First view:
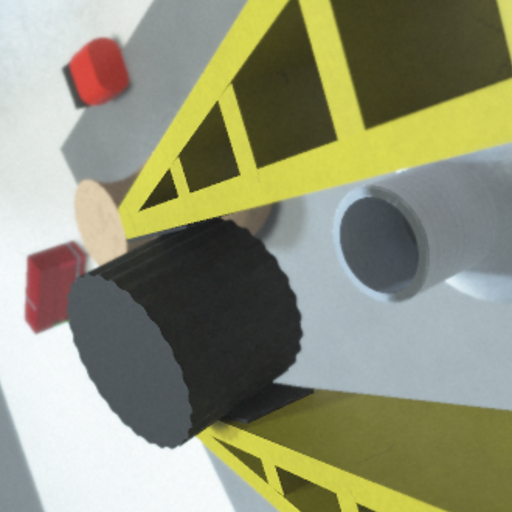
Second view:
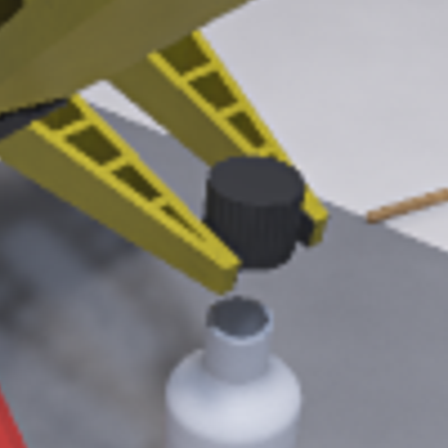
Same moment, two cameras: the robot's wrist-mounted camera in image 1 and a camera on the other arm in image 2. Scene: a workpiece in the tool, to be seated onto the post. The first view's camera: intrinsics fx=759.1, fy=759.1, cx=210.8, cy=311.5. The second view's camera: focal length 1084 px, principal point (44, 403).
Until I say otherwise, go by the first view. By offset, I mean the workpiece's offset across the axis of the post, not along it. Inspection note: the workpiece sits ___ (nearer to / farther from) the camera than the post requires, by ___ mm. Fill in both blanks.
Farther from, 1.4 mm

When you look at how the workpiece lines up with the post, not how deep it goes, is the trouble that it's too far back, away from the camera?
Yes

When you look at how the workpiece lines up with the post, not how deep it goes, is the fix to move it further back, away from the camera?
No

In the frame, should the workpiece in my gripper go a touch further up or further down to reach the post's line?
down

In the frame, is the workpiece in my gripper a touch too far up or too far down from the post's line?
up

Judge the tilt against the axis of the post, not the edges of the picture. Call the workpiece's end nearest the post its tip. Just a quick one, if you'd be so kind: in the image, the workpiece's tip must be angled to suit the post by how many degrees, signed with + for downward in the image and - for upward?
+6.0°
